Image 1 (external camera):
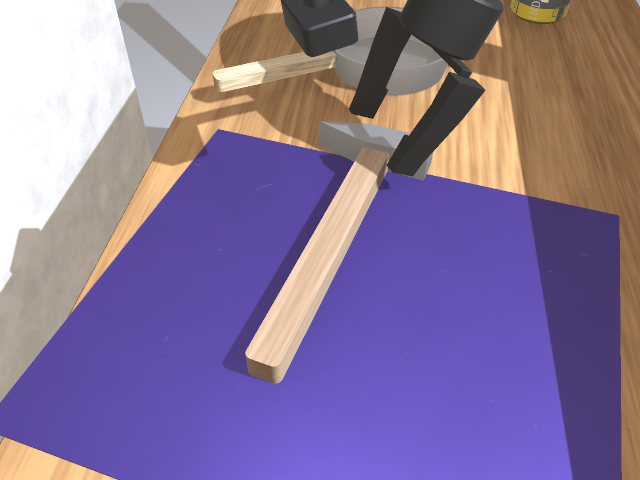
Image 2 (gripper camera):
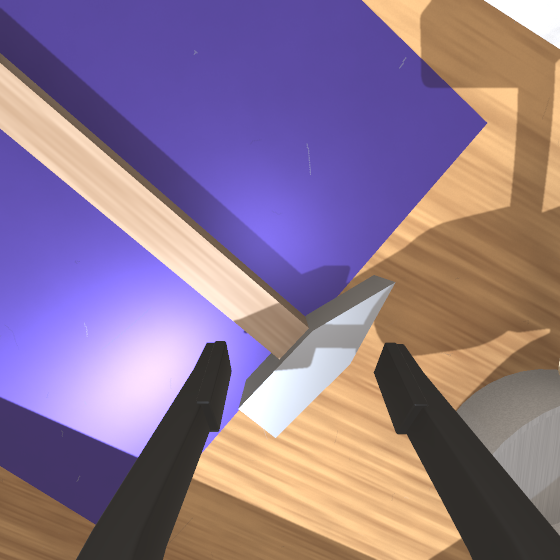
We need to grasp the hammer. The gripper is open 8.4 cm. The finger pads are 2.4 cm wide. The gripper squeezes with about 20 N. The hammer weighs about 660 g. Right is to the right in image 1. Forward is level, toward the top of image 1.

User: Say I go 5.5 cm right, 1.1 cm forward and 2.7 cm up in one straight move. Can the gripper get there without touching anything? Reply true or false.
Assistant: true
